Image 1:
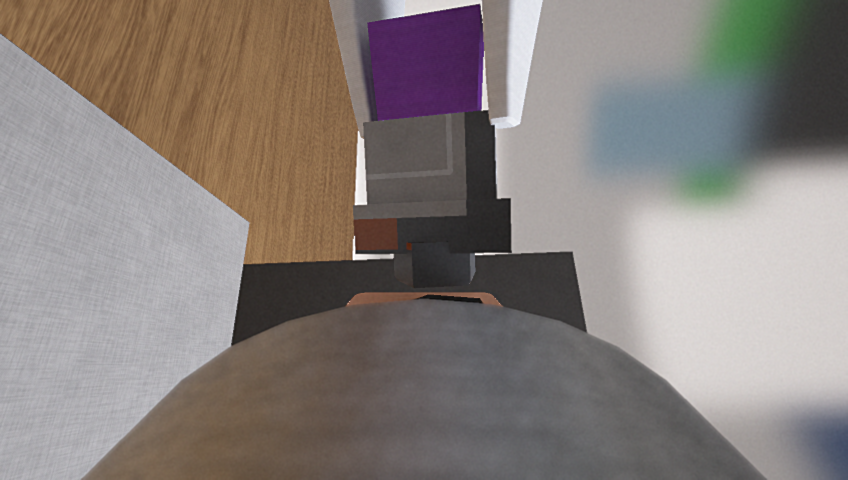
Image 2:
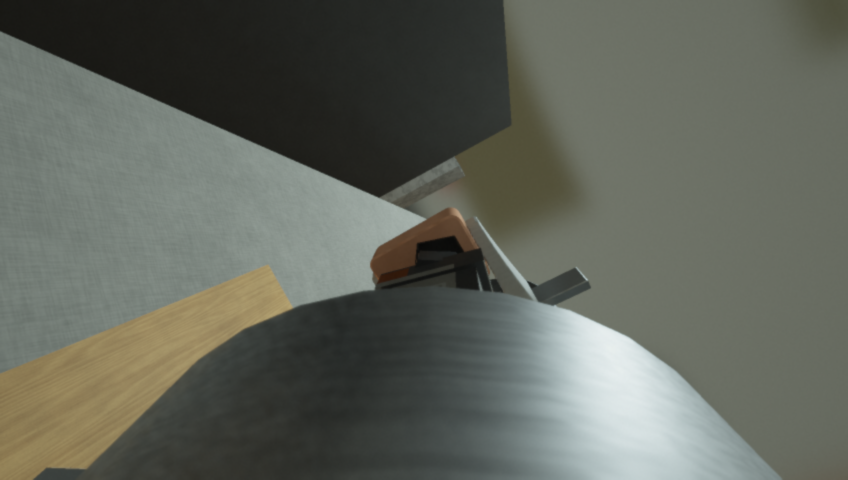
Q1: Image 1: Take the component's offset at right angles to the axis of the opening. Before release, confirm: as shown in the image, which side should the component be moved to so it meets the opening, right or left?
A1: Right
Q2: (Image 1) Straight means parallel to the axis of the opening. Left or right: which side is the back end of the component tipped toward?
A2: Left
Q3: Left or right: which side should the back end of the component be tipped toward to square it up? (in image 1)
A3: Right
